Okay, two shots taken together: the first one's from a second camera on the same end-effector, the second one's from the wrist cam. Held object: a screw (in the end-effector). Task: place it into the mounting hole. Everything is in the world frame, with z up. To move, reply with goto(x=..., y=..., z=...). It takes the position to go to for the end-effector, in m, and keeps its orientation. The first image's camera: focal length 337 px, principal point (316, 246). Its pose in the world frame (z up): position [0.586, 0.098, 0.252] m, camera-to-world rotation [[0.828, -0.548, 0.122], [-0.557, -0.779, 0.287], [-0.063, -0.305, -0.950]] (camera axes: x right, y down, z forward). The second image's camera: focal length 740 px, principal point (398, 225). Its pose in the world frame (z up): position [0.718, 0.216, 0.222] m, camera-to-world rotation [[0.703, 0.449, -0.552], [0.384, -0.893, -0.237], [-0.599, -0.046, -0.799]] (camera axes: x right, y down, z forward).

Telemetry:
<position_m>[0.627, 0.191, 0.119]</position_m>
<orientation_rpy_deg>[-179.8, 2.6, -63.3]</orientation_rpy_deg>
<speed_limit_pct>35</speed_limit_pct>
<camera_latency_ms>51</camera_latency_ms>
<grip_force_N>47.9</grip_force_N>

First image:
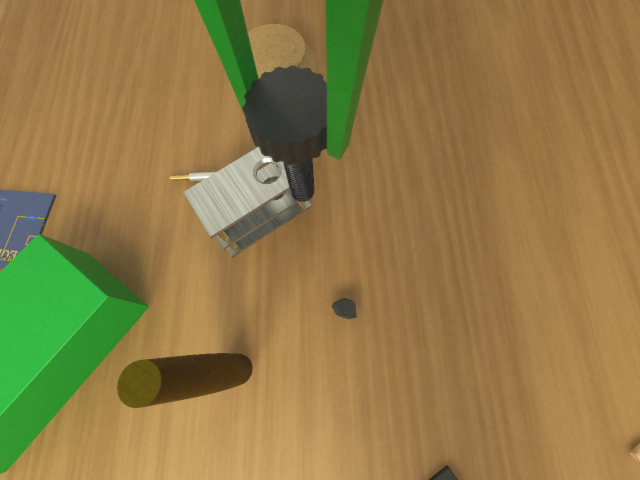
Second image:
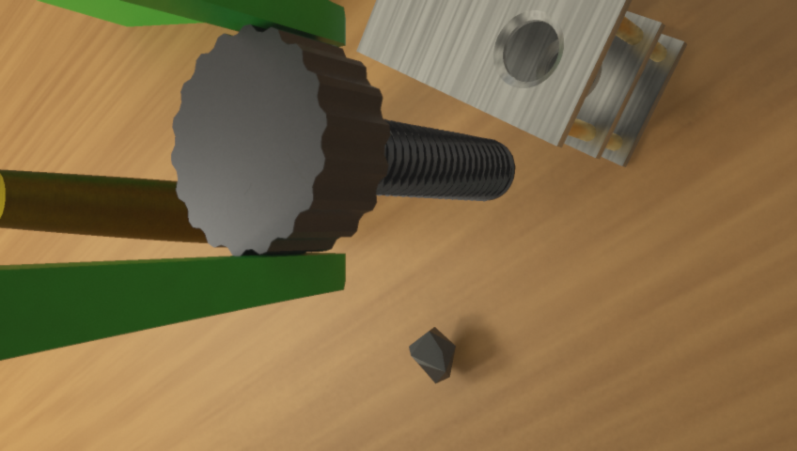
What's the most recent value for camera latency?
51 ms
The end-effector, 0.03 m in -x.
goto(x=0.597, y=0.191, z=0.119)
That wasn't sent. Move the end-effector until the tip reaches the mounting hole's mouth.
goto(x=0.617, y=0.222, z=0.110)
